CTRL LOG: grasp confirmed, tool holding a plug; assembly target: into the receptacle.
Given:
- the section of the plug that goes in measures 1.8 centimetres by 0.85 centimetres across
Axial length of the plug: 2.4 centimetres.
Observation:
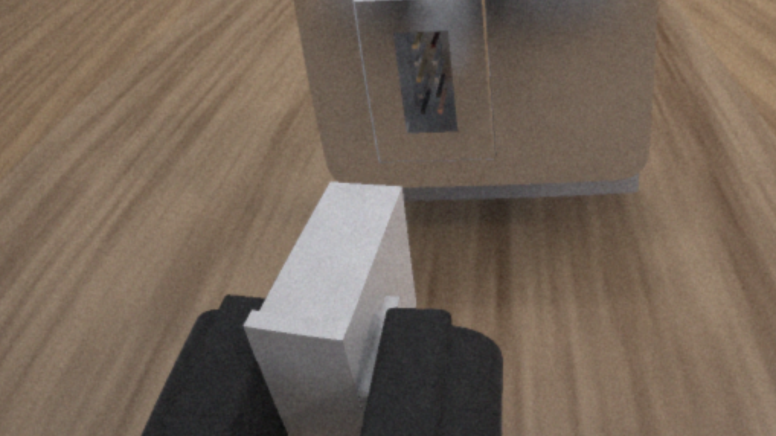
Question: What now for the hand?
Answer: Tilt the plug's back end 4° right, pivoting on its leading end. Twist it 3° counterclockwise, as seen from its back end. Move the plug 0.5 mm right and 4.9 mm to the near side. Then guide it straight in.
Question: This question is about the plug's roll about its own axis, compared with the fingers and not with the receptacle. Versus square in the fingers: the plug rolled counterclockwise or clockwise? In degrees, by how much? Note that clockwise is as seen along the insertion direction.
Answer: 0°
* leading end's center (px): (375, 245)
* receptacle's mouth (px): (426, 84)
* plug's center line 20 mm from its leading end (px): (328, 370)
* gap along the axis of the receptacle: 35.0 mm
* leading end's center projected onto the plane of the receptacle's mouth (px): (415, 108)
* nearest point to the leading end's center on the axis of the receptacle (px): (388, 217)
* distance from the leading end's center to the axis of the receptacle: 4.9 mm
